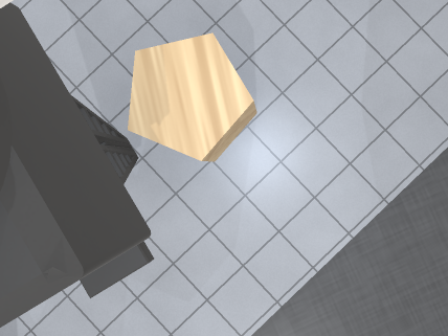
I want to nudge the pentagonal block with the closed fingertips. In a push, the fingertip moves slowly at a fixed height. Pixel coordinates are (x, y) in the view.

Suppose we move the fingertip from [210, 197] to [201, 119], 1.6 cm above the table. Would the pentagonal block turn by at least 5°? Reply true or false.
true
